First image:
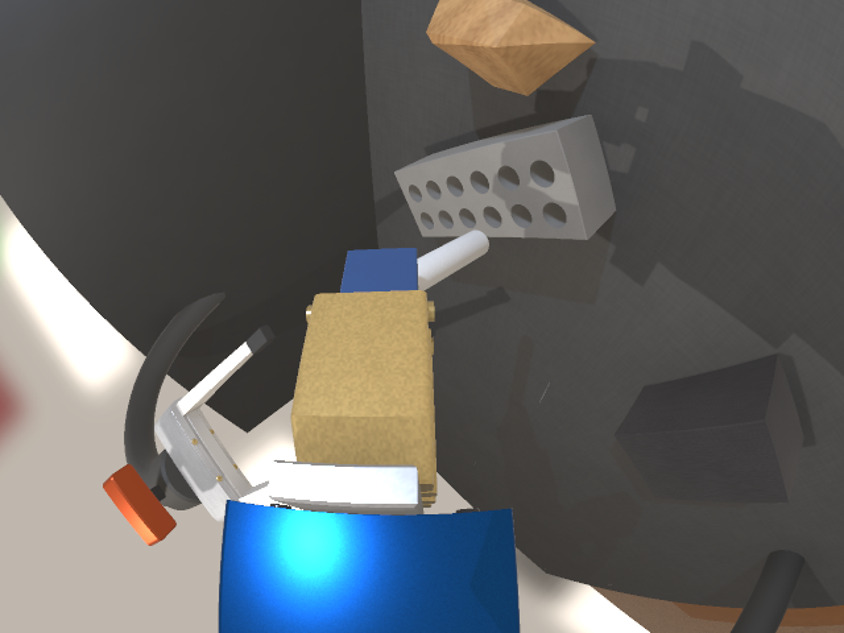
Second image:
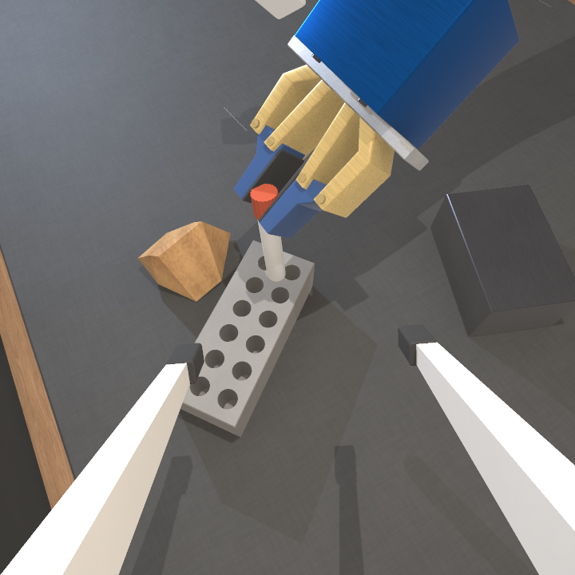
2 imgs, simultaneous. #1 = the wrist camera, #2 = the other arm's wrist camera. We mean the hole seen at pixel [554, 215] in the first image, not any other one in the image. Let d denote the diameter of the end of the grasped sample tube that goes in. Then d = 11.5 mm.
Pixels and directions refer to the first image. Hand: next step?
Swing the grasped sample tube's back end 4 degrees down in the image and 11 degrees farther from the camera, pivoting on its leading end. Move the grasped sample tube 11 mm down in the image and 18 mm closer to the camera. Then push it straight in.
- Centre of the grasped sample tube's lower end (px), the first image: x=479, y=241
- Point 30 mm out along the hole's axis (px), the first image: x=516, y=245
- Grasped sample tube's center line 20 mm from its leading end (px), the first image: x=450, y=258
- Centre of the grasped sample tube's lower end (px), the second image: x=276, y=275
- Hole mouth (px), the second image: x=291, y=272
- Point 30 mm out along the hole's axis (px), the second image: x=291, y=249
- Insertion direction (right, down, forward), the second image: [0.01, 0.45, 0.89]
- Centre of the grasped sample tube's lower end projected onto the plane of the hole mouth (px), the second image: x=277, y=296
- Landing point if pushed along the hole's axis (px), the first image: x=518, y=214
